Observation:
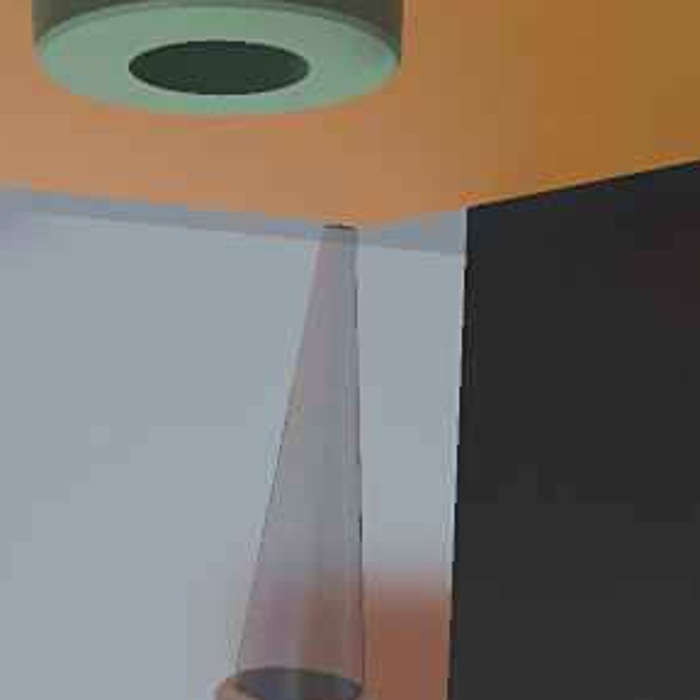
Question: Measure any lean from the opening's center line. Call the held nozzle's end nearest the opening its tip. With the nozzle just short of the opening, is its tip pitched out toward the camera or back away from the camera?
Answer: Out toward the camera
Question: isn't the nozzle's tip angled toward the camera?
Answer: yes
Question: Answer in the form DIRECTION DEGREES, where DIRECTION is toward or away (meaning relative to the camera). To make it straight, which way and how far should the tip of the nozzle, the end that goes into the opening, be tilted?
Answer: away 2
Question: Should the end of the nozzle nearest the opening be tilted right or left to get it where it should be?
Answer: left
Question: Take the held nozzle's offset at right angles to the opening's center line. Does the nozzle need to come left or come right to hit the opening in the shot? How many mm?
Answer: Left, 8.9 mm
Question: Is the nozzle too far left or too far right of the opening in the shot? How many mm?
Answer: Right, 8.9 mm
